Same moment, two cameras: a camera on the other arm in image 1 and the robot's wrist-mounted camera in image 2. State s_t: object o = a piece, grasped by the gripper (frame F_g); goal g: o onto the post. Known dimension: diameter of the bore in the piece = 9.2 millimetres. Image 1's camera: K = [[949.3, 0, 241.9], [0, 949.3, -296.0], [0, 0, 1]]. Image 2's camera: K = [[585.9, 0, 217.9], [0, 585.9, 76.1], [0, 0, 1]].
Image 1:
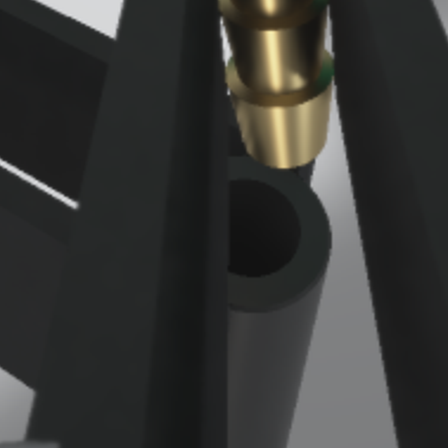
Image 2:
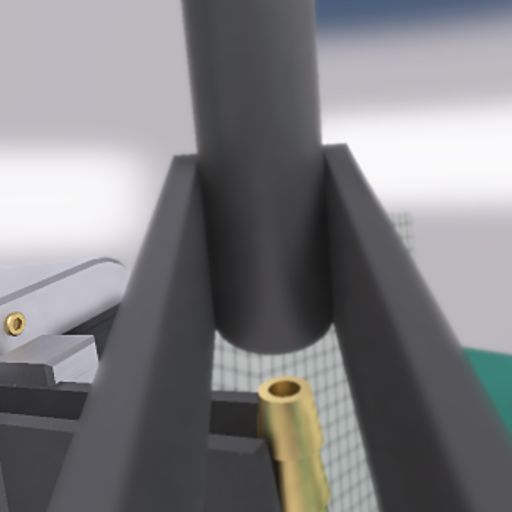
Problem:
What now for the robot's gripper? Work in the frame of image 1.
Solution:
Swing the piece's back end 10 deg right and 8 deg to the near side, pivoting on its leading end. Shift the piece 3.8 mm right and 1.9 mm to the near side. Then slide it straight on.
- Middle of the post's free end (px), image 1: (285, 135)
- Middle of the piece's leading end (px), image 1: (248, 225)
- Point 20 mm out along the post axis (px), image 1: (300, 319)
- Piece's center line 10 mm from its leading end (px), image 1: (236, 297)
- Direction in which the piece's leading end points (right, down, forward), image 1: [0.11, -0.90, -0.43]
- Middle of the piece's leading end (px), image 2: (273, 317)
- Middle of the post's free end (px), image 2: (284, 388)
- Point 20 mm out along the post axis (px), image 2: (266, 235)
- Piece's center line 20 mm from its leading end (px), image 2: (260, 165)
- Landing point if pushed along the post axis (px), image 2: (283, 406)
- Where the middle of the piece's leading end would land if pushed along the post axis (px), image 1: (238, 124)
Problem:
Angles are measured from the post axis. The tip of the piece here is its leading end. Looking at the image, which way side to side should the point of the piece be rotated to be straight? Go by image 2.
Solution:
Right
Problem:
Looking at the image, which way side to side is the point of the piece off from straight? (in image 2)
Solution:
Left
